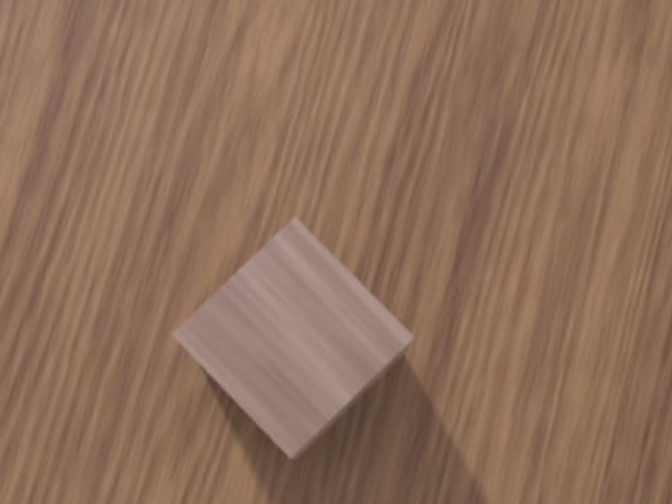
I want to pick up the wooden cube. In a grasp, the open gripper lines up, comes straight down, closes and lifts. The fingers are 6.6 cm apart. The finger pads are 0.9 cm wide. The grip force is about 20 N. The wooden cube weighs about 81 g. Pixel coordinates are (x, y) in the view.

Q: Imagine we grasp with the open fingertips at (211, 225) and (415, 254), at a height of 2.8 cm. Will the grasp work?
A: No.
